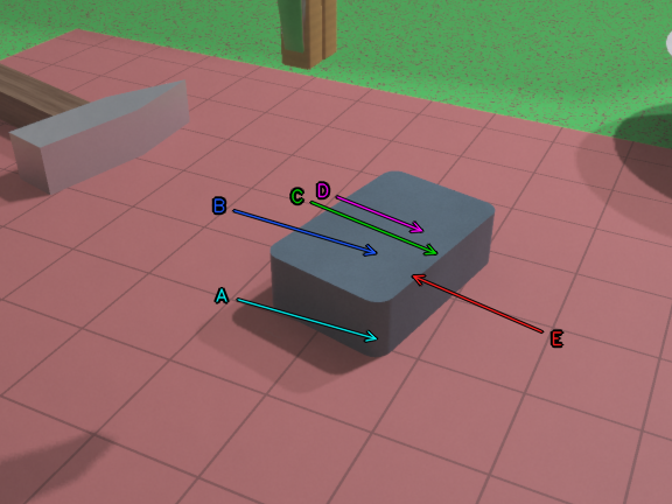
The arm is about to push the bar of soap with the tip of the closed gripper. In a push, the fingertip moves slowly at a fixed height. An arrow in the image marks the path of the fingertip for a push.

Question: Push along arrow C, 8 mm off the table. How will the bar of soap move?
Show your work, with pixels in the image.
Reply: The push goes from (311, 202) to (435, 253).
In the image, it goes mostly right.
The center of mass is at (386, 254). Projected to the push's height, it's at (386, 263).
The push's line passes above the center of mass.
Pushing right, above the center of mass, turns it clockwise.
Answer: It slides, and turns clockwise by about 35° (seen from above).
